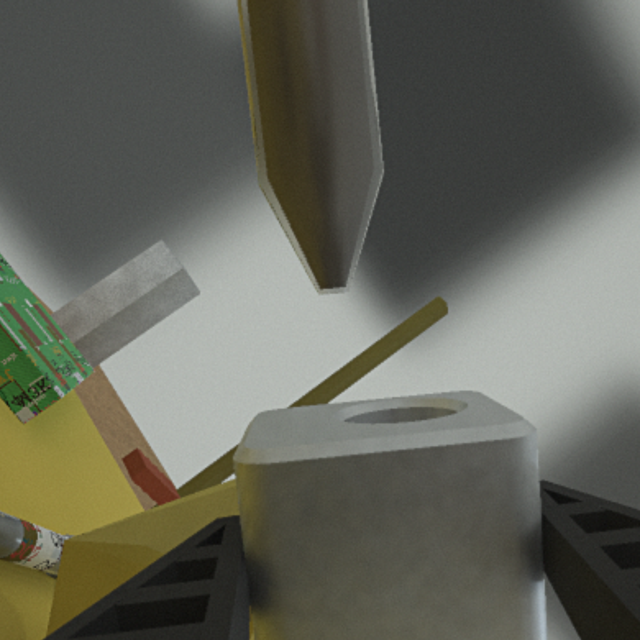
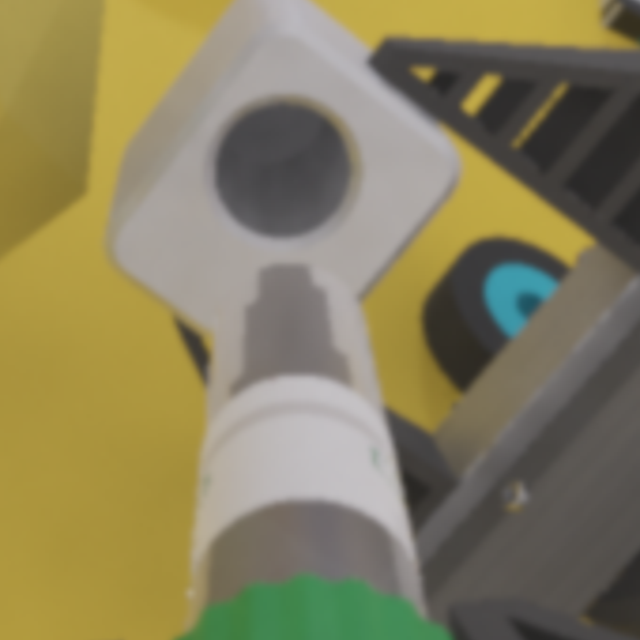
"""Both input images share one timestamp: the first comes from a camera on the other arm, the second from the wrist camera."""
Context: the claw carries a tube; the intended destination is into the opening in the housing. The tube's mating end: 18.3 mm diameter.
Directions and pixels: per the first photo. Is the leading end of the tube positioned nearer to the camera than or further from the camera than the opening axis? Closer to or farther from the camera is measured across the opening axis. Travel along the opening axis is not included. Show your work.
The first photo: tip at [333, 293], opening at [400, 409]
The second photo: tip at [287, 297], opening at [283, 174]
Let g be the gap along the axis, d the offset away from the first photo's camera, and s the offset to the right in the first photo
s ≈ -8.7 mm
In the first photo it looks 18.0 mm out along the axis: 0.98 g + 0.18 d + 0.01 s = 18.0
In the second photo it looks 15.4 mm out along the axis: 0.23 g - 0.8 d - 0.56 s = 15.4
Solving: g = 19.8 mm, d = -7.5 mm
=> Nearer
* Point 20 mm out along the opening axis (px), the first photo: [390, 286]
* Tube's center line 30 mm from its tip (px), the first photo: [311, 83]
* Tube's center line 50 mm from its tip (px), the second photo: [295, 442]
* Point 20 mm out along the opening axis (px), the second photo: [290, 209]
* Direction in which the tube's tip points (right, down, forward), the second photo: [0.03, -0.38, 0.92]
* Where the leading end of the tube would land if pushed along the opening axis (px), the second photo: [279, 255]
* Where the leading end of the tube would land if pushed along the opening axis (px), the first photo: [345, 422]
